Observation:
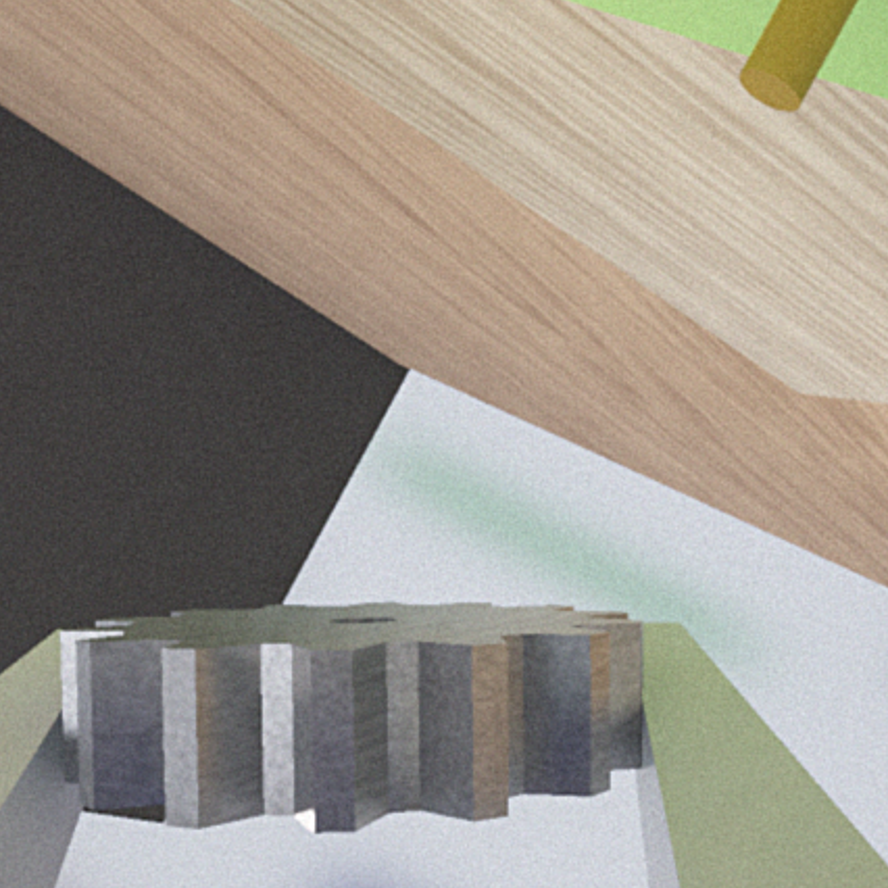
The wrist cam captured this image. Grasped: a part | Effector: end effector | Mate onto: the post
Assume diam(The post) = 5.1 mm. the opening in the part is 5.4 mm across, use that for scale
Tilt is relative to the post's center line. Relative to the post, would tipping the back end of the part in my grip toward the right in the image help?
No

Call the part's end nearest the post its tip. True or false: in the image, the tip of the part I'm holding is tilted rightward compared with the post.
False

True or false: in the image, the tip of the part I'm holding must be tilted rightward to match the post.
True

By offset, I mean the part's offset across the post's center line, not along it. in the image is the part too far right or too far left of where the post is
too far left

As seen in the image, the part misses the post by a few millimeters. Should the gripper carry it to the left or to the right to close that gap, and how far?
To the right, 7.8 mm

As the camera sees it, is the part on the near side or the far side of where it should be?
the far side

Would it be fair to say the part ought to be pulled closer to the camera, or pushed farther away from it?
pulled

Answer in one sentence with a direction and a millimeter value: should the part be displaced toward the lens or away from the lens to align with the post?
It should be displaced 6.4 mm toward the lens.
